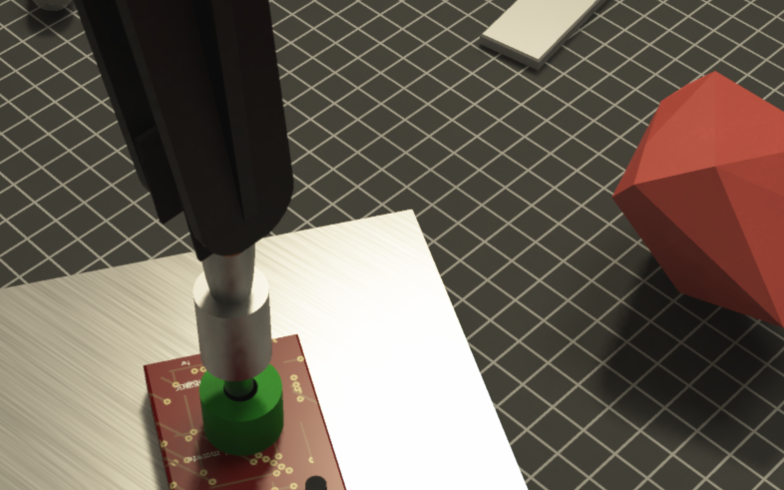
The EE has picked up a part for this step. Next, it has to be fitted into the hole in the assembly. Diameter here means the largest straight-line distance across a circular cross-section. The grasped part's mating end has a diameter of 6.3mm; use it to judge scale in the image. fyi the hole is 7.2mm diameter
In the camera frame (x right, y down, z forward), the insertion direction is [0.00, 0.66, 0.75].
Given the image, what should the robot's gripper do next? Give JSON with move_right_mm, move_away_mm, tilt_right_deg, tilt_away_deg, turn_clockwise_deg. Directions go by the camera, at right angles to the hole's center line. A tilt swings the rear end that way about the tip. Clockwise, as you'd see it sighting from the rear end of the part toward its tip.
{"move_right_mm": 0.3, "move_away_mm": 0.0, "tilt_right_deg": 0, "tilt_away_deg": 0, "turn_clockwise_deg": 0}
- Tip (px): (239, 386)
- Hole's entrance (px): (240, 387)
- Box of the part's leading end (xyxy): [226, 376, 252, 396]
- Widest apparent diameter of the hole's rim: 33 px
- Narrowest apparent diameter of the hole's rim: 27 px
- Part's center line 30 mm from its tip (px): (231, 294)
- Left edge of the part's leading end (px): (226, 387)
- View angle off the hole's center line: 37°
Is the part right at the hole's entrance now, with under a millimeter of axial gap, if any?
Yes
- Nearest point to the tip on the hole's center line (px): (240, 386)
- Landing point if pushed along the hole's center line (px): (239, 388)
